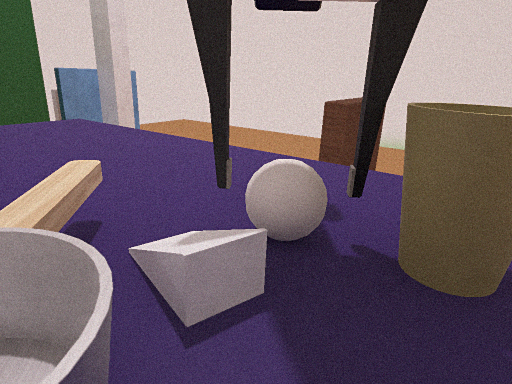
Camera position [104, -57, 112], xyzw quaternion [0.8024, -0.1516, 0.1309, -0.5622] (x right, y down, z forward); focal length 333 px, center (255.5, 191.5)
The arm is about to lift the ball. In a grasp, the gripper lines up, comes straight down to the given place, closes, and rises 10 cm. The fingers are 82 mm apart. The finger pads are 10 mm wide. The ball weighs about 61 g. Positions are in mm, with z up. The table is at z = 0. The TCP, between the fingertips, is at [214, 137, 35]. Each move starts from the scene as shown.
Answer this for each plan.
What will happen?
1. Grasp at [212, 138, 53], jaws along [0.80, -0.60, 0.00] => It slips out of the fingers as they lift.
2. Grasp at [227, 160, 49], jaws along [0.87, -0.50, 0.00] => The fingers miss it, and close on air.
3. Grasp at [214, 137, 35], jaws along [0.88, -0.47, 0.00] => It's held firmly, and lifts cleanly.
